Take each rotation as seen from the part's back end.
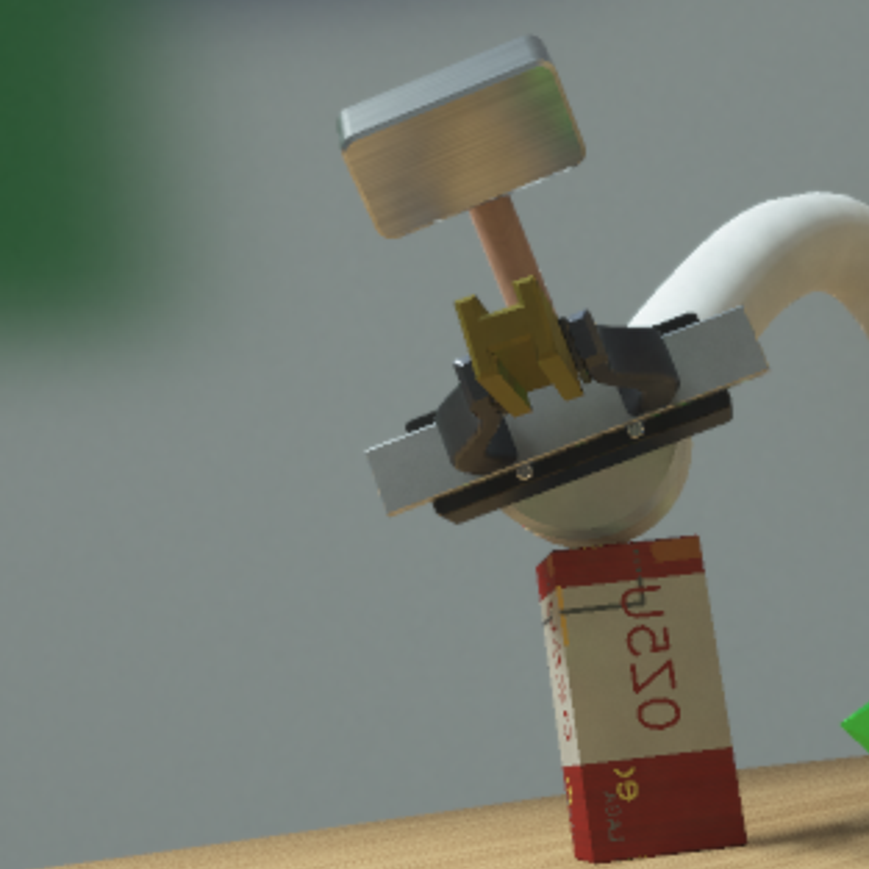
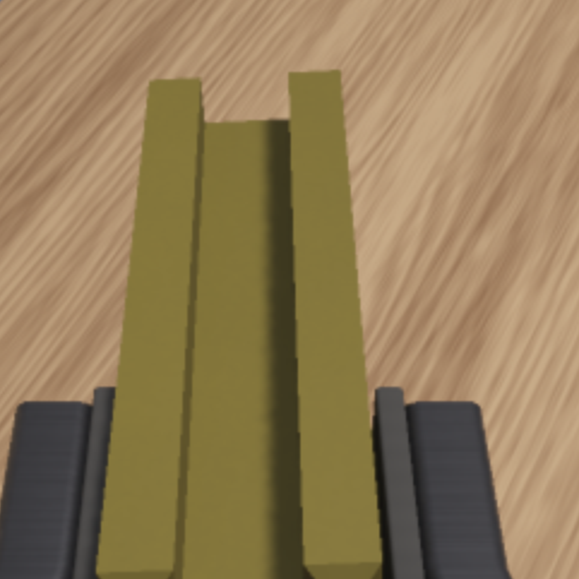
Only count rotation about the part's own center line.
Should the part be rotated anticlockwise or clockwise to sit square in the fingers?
clockwise

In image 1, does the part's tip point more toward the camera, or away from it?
toward

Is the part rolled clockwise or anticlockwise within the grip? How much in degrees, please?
anticlockwise, 4 degrees
